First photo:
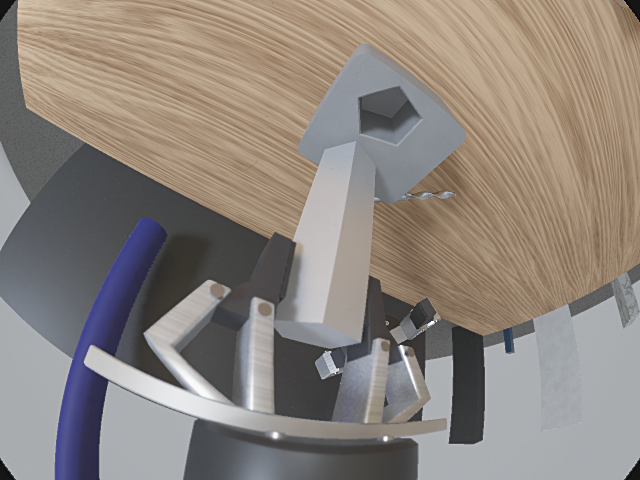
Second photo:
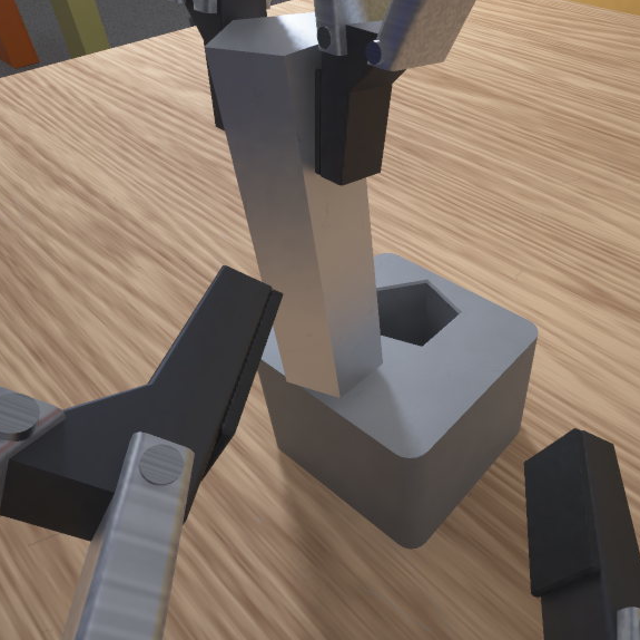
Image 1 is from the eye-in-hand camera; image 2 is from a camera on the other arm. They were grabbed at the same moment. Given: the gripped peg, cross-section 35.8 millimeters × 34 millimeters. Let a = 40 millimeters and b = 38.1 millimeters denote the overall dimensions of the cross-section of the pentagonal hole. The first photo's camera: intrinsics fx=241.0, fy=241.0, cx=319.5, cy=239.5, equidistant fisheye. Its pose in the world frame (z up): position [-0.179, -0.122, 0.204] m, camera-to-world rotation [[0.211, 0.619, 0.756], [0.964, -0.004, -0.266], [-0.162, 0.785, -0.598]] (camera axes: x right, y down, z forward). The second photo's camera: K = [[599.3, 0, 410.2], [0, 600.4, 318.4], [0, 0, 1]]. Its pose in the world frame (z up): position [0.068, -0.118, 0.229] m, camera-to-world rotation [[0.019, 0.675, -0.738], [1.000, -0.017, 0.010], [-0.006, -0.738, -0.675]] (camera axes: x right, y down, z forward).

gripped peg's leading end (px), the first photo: (348, 163)
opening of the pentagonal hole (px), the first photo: (387, 117)
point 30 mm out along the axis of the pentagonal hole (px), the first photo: (391, 139)
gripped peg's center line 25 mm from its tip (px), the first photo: (343, 185)
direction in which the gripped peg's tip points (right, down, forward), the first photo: [0.19, -0.77, 0.61]
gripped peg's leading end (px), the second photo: (333, 361)
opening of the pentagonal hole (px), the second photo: (409, 310)
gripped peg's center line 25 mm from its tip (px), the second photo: (324, 310)
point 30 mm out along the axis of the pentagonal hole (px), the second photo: (408, 252)
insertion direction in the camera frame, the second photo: [0.01, 0.74, 0.67]
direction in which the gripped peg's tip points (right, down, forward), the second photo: [0.03, 0.75, 0.66]
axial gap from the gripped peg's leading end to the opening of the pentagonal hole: 3.0 mm
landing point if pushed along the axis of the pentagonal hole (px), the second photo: (334, 367)
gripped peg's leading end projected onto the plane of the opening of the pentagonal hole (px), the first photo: (348, 161)
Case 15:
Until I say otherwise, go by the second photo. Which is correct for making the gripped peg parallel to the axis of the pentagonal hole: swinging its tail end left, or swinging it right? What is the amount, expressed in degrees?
1 deg right
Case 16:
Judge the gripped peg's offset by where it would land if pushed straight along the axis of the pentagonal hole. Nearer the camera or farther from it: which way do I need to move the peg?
Farther from it.
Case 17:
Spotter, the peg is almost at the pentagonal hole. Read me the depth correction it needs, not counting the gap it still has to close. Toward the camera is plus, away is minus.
-29.3 mm
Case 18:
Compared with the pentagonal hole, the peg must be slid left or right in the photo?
Right
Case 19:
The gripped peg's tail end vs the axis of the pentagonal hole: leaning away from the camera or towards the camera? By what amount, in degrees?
1 deg away
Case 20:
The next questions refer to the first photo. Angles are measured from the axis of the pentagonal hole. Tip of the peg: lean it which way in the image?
Left
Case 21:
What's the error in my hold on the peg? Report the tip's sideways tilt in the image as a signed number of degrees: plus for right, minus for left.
2°
